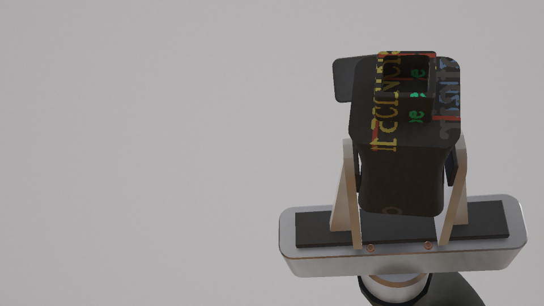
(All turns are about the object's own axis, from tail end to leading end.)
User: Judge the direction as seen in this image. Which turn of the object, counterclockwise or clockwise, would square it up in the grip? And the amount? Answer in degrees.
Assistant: counterclockwise, 9°
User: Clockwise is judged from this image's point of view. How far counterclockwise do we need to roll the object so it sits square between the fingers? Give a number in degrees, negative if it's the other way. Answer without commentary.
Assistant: 9
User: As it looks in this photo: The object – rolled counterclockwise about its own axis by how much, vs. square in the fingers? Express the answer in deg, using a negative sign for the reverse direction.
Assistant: -9
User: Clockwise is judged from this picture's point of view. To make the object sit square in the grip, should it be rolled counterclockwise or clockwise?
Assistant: counterclockwise
